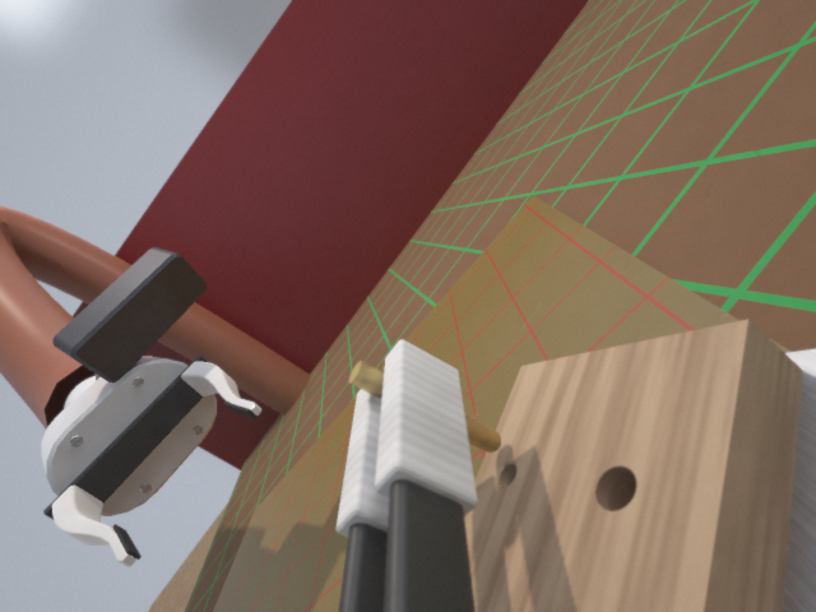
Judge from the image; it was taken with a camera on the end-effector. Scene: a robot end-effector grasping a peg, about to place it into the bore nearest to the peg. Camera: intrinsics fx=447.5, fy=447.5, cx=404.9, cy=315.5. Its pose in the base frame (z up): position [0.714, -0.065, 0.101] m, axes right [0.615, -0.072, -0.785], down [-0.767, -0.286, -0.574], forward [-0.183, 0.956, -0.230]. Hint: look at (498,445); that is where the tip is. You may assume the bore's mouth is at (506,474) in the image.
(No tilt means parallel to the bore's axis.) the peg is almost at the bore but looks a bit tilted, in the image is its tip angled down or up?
its tip is angled up.
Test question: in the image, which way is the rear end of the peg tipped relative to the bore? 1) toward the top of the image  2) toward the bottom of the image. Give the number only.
2
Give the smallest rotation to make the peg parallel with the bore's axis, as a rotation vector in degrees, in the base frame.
[-4, 6, 0]
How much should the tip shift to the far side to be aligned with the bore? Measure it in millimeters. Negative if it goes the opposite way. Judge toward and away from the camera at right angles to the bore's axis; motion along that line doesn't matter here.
-6.6
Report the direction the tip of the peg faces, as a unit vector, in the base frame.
[0.10, 0.06, -0.99]
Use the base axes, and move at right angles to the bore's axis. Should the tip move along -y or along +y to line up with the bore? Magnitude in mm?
7.8 mm -y
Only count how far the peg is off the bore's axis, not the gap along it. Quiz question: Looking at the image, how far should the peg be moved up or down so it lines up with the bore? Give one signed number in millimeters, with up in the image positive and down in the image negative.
-4.9 mm
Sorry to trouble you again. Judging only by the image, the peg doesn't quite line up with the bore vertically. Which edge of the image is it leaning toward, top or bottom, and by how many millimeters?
Top, 4.9 mm
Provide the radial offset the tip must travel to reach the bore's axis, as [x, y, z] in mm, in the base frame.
[-2.4, -7.8, 0.0]
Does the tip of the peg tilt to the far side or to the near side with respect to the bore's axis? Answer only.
Far side
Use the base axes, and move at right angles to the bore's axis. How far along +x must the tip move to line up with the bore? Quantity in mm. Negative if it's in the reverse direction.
-2.4
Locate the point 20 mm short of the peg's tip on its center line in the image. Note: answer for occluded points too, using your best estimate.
(434,412)
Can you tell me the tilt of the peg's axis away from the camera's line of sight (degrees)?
56.7
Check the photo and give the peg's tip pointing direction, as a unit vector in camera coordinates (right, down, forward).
[0.84, 0.48, 0.27]
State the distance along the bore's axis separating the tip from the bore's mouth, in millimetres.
1.9
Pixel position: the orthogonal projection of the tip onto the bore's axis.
(500,470)
